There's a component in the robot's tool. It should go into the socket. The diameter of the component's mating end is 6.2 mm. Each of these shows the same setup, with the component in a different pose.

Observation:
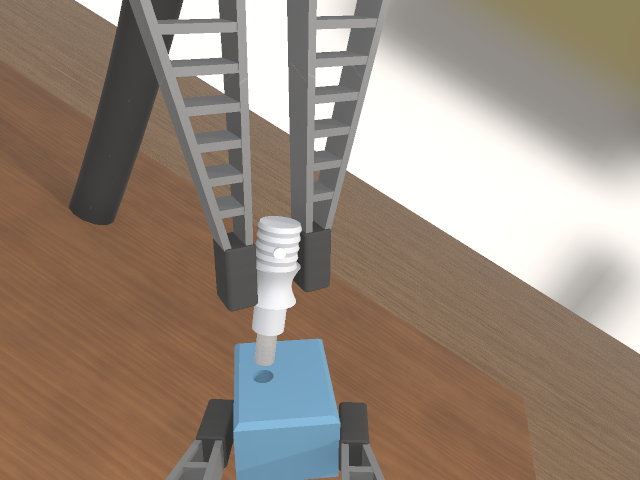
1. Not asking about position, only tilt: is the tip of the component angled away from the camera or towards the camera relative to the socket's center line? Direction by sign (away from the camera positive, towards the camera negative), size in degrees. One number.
-5.9

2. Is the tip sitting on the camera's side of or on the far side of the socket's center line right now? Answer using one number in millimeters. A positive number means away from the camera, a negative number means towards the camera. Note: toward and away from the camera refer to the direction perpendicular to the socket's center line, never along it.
-3.4
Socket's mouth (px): x=263, y=376
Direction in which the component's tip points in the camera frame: [-0.13, 0.94, 0.31]

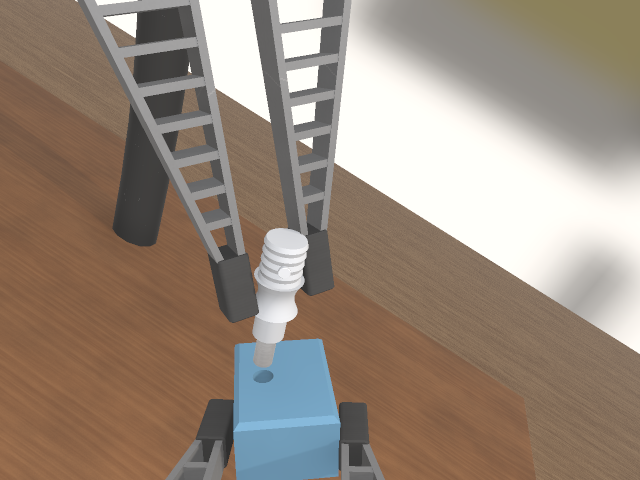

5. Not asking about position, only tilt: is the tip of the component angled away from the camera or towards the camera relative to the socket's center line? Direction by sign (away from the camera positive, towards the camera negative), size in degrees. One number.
4.8

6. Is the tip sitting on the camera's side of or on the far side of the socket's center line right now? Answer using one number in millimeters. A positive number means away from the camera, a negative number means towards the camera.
0.0
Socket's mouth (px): x=263, y=376
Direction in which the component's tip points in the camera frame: [-0.20, 0.86, 0.47]

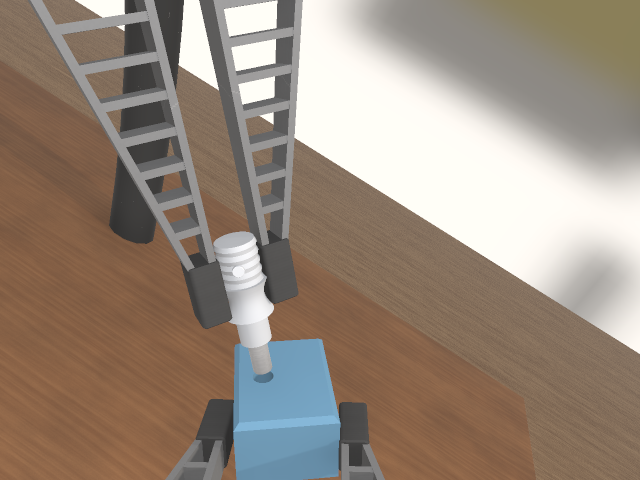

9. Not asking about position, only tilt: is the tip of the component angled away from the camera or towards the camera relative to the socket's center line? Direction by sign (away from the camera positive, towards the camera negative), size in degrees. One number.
-3.0

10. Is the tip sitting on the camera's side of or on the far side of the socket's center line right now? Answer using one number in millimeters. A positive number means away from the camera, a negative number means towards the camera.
-0.1
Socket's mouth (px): x=263, y=376
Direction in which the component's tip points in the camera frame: [0.15, 0.91, 0.39]

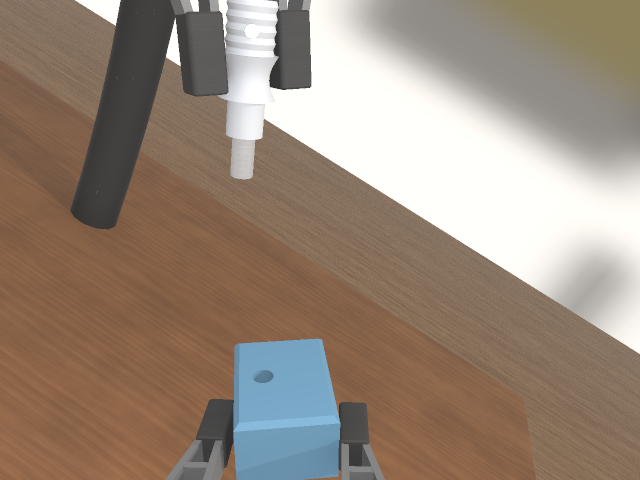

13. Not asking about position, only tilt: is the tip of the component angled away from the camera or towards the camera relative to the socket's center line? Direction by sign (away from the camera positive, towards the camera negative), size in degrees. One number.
-1.2

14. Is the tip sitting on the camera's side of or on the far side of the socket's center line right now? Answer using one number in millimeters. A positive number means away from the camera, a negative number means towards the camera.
2.5
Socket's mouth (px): x=263, y=376
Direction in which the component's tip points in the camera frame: [-0.12, 0.91, 0.39]

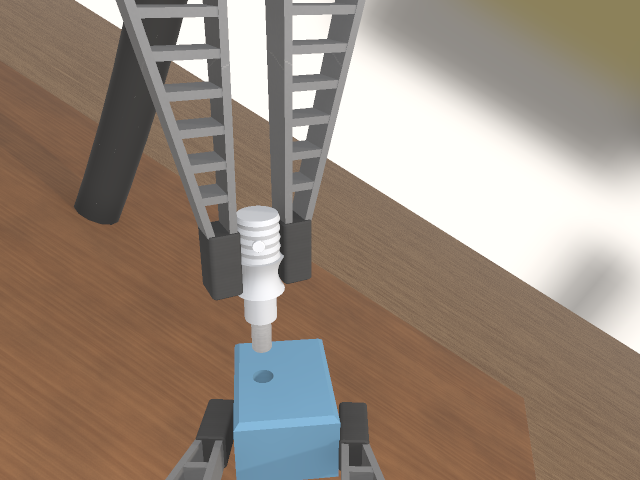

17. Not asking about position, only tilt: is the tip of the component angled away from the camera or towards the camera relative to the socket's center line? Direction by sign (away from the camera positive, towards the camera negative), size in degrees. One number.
0.0

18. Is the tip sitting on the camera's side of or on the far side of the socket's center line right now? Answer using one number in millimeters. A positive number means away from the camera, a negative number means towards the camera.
0.0
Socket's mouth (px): x=263, y=376
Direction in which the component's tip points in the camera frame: [-0.01, 0.91, 0.42]

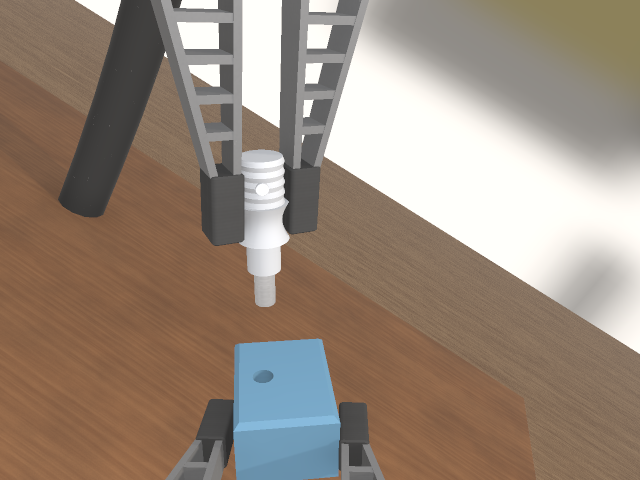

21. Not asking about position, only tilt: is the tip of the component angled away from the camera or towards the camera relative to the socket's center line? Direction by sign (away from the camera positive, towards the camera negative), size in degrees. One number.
0.0

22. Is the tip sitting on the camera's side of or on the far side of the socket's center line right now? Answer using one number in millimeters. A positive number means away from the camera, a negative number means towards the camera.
-0.8
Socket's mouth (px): x=263, y=376
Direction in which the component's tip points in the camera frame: [-0.01, 0.91, 0.42]

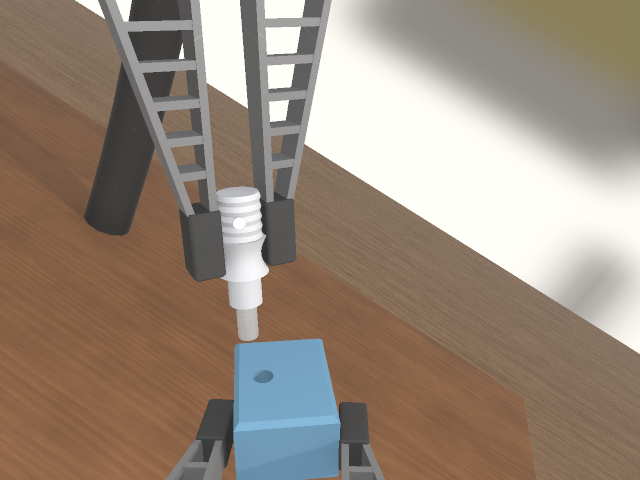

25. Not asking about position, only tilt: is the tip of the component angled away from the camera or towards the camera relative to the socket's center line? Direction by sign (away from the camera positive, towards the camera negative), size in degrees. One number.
-6.0

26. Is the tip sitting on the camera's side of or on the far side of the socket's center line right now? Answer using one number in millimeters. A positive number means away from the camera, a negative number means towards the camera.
-2.2
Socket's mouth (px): x=263, y=376
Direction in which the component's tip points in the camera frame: [0.03, 0.94, 0.33]
